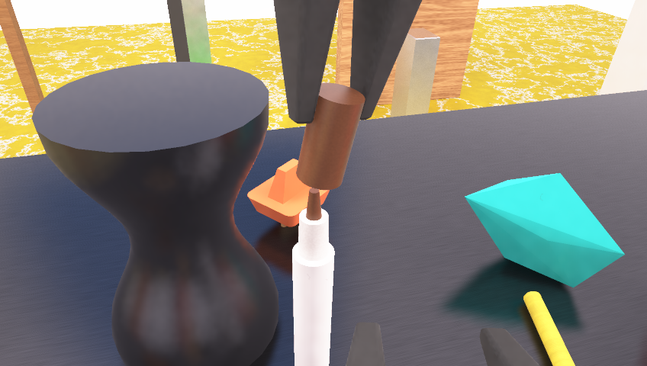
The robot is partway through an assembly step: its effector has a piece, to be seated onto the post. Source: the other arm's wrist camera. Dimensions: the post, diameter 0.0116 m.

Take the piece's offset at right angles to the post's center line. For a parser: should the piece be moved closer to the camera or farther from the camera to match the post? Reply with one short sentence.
It should be moved farther from the camera.
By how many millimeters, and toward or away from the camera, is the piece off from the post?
5 mm toward the camera.
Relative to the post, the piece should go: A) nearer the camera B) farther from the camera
B
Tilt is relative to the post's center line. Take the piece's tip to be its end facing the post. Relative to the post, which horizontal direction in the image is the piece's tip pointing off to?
Left
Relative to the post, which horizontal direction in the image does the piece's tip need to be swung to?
Right
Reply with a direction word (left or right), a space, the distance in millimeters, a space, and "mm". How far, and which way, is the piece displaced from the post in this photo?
right 2 mm
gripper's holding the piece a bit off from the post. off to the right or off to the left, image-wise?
to the right
